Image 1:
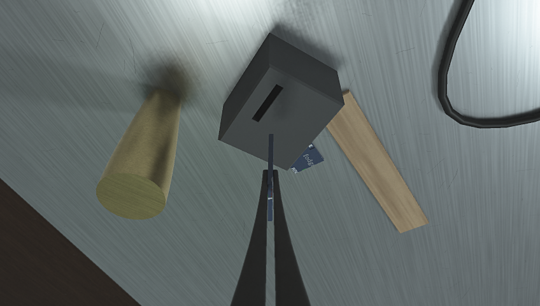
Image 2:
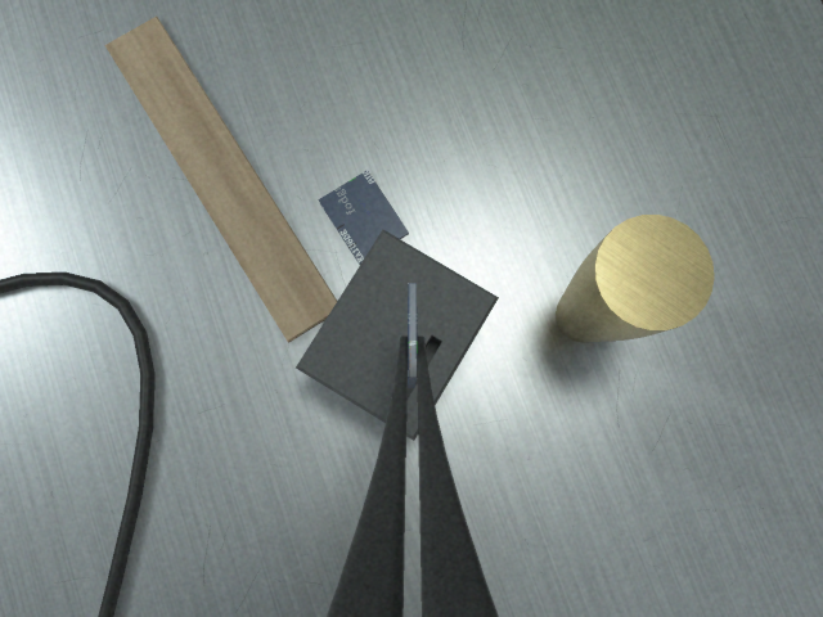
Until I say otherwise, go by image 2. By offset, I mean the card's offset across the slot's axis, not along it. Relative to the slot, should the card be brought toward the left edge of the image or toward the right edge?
It should be brought toward the right edge.
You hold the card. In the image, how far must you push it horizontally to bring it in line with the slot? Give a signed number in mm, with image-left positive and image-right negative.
-2 mm
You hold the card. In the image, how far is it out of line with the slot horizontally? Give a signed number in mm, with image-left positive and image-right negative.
+2 mm
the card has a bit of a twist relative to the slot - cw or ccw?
ccw
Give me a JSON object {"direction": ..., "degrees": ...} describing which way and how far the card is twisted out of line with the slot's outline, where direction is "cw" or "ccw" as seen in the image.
{"direction": "ccw", "degrees": 31}
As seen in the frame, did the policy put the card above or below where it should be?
Above
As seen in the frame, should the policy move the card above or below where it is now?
Below
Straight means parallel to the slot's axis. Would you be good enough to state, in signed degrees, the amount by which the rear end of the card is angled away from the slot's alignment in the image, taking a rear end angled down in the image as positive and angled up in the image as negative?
-2°
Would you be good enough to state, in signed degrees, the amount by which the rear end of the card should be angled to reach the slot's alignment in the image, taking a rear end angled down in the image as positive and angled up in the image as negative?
+2°
